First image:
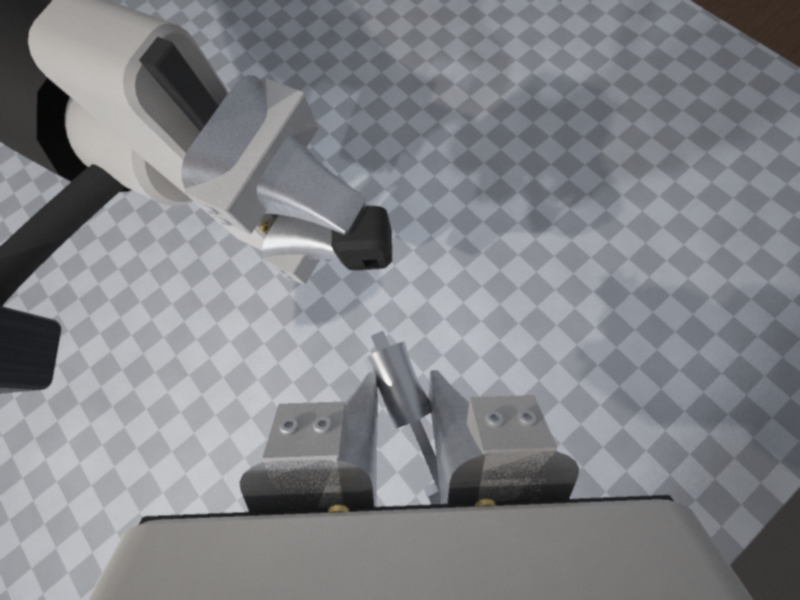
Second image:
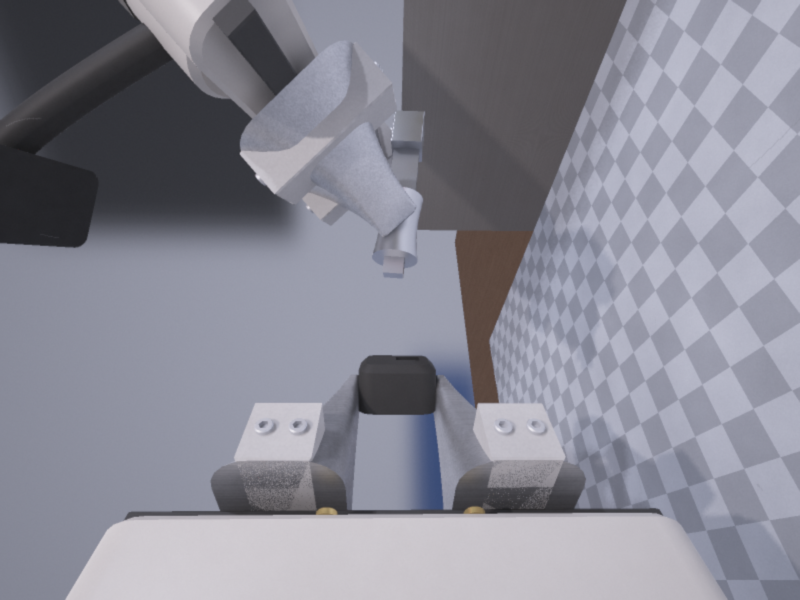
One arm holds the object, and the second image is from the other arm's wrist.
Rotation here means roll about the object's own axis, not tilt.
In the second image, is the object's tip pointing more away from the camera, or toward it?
toward
